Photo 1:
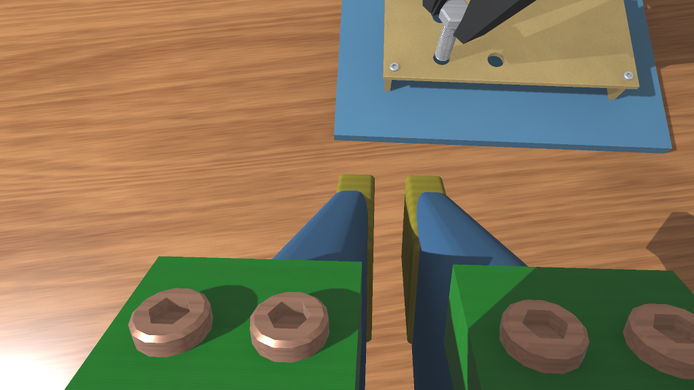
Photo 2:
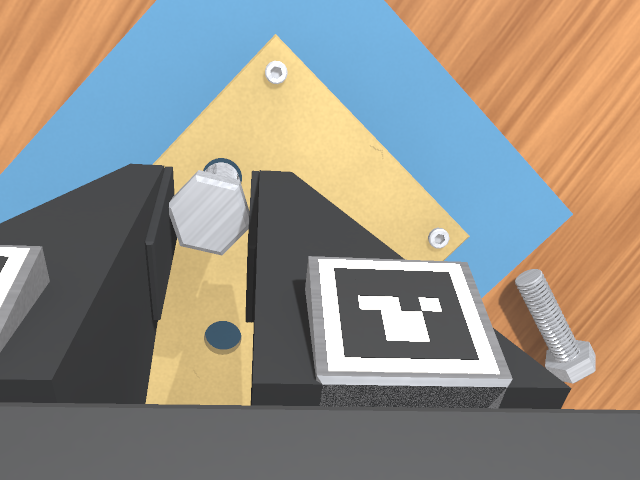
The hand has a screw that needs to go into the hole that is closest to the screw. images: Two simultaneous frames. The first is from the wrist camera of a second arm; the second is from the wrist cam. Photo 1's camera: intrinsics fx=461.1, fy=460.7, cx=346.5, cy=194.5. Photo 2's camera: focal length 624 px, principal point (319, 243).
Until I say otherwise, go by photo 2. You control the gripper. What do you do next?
It's lined up and straight, so guide it straight in.
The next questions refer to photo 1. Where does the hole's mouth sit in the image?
(441, 57)
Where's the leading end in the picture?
(442, 54)
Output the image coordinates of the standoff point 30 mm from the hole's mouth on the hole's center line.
(454, 18)
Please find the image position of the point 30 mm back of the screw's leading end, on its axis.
(455, 14)
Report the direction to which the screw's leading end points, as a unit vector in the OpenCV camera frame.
[0.00, 0.32, 0.95]
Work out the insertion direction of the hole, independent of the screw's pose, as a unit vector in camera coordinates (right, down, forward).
[0.00, 0.32, 0.95]
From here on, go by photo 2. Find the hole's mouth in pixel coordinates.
(221, 177)
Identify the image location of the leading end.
(221, 179)
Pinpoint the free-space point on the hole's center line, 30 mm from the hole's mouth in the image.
(211, 209)
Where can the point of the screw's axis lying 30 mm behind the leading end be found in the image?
(210, 212)
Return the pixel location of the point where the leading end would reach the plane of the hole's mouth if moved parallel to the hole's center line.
(222, 177)
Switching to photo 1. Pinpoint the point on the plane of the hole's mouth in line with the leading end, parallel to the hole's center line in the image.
(441, 57)
